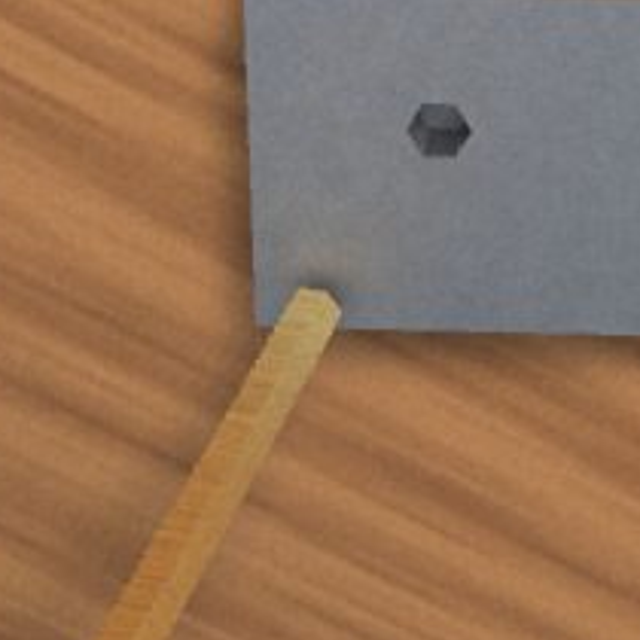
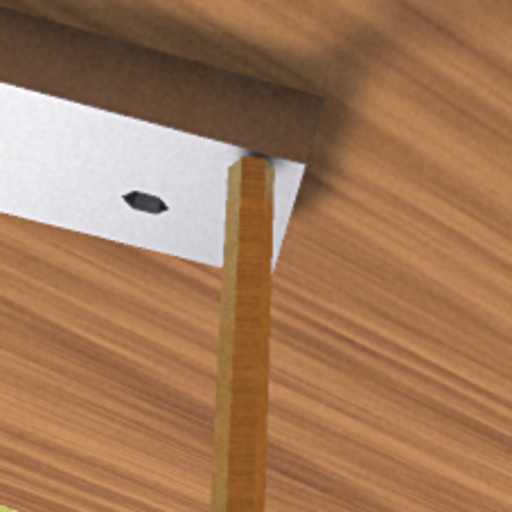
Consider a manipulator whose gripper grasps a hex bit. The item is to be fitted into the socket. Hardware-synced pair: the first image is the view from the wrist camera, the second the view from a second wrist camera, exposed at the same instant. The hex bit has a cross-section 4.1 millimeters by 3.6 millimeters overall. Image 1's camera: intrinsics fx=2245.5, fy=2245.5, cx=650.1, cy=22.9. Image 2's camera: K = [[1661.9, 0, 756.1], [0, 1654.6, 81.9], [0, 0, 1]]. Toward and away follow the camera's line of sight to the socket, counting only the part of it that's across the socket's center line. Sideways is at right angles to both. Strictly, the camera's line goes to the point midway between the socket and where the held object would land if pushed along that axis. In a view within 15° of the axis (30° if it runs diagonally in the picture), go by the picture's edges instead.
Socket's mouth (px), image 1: (439, 130)
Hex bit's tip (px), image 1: (316, 307)
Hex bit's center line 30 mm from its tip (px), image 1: (148, 608)
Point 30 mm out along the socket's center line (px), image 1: (396, 340)
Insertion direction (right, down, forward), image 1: [-0.01, -0.35, 0.94]
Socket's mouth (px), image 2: (145, 202)
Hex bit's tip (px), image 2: (251, 167)
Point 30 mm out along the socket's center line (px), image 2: (36, 502)
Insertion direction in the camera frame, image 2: [0.10, -0.82, 0.56]
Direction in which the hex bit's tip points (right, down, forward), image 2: [-0.16, -0.76, 0.63]
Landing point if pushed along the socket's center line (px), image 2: (253, 161)
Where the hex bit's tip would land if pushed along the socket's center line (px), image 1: (317, 303)
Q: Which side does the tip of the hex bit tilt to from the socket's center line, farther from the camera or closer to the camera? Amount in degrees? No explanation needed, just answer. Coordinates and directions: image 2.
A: Farther, 11°
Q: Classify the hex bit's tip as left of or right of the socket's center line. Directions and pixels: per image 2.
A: Right
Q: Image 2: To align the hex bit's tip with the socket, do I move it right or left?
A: Left
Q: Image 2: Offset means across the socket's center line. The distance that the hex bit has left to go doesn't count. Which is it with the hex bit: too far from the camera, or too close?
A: Too close to the camera, 14 mm.
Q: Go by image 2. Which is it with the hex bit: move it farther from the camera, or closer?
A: Move it farther from the camera, 14 mm.
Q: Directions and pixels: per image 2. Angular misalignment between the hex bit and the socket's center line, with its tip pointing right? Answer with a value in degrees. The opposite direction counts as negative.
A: -12
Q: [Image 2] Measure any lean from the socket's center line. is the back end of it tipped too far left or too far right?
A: right
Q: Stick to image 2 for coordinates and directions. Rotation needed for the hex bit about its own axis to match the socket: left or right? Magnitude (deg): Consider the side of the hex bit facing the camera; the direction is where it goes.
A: Right, 1°
